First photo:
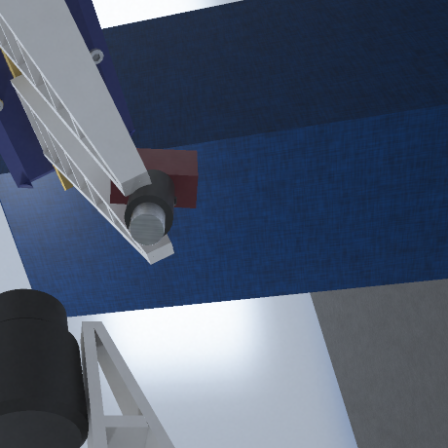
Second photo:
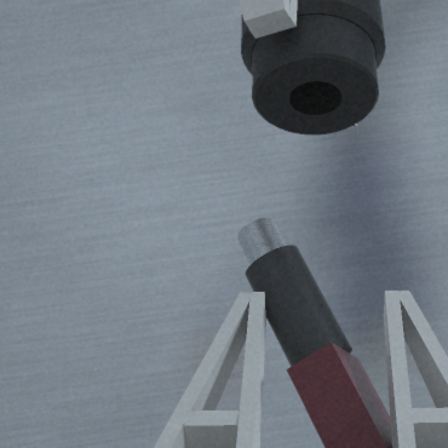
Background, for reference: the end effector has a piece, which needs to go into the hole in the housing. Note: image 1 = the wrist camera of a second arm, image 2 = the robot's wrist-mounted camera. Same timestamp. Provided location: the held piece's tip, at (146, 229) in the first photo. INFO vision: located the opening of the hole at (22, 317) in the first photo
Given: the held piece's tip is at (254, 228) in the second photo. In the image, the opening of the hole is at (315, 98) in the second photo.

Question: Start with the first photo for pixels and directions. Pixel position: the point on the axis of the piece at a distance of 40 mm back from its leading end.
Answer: (157, 165)
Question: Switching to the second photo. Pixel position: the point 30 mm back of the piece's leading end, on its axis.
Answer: (352, 417)
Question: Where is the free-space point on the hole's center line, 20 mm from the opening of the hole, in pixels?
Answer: (322, 238)
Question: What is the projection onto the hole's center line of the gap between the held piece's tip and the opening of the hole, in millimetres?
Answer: 3 mm
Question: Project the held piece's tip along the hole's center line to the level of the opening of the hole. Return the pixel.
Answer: (254, 211)
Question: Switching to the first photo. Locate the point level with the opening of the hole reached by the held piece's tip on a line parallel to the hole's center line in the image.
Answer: (149, 242)
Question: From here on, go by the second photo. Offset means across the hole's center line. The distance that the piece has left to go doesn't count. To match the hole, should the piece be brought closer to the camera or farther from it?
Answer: Closer
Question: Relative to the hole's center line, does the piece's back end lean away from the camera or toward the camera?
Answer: away
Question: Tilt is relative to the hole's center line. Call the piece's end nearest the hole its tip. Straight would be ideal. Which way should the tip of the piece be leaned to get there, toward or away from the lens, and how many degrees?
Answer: Away from the lens, 6°
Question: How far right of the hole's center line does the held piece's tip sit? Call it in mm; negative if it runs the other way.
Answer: -8
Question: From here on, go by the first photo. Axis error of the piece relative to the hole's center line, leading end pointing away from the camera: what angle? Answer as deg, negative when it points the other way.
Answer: -24
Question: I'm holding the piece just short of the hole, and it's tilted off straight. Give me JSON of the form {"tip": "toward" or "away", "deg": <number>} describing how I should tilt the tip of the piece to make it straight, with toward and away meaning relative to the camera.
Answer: {"tip": "away", "deg": 24}
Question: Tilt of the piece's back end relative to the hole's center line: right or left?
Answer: right
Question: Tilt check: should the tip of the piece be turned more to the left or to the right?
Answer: right
